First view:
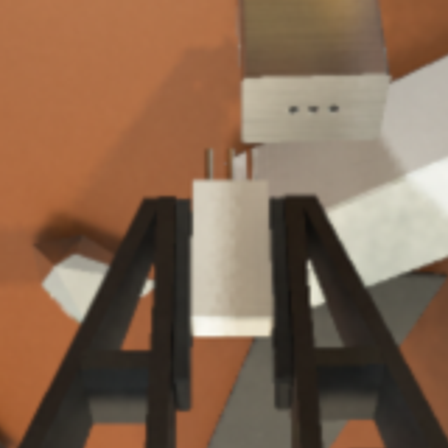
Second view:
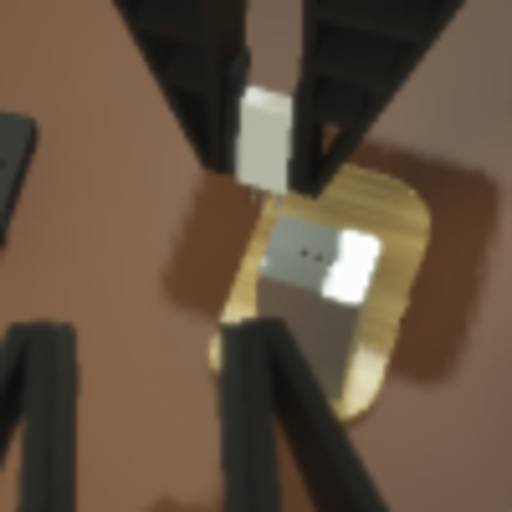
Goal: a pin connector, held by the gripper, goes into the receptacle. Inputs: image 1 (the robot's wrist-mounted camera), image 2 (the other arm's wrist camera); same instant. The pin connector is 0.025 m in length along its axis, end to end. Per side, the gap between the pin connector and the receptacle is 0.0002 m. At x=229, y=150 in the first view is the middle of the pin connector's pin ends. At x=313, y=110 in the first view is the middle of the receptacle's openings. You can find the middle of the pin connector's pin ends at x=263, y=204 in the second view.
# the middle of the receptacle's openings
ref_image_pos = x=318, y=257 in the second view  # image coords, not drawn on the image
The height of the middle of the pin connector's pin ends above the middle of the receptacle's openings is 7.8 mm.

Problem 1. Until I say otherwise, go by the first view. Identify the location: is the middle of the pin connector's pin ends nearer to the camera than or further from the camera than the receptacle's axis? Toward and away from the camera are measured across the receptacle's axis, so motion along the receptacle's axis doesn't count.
nearer

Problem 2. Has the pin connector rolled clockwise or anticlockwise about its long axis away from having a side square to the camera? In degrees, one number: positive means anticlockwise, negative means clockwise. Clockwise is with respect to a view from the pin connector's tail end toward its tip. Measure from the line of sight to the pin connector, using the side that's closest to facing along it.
-2

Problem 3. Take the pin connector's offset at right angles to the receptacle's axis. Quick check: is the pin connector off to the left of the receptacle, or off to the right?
It's off to the left.

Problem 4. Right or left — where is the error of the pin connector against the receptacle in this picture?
Left

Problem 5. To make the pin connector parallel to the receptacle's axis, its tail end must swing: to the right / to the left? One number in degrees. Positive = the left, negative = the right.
-1

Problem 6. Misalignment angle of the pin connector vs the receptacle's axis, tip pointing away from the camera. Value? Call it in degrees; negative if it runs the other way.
+6
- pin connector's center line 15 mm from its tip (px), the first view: x=230, y=249
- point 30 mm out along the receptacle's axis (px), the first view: x=333, y=320
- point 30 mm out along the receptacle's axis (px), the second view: x=331, y=155
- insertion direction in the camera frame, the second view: [0.03, 0.46, 0.89]
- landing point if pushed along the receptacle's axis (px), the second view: x=262, y=229
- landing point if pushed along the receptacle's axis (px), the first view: x=227, y=100

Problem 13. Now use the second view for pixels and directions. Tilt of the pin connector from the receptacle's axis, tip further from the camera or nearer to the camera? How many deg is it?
6° nearer

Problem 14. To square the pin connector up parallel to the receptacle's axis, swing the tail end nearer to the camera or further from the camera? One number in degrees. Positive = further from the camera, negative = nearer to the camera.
-6
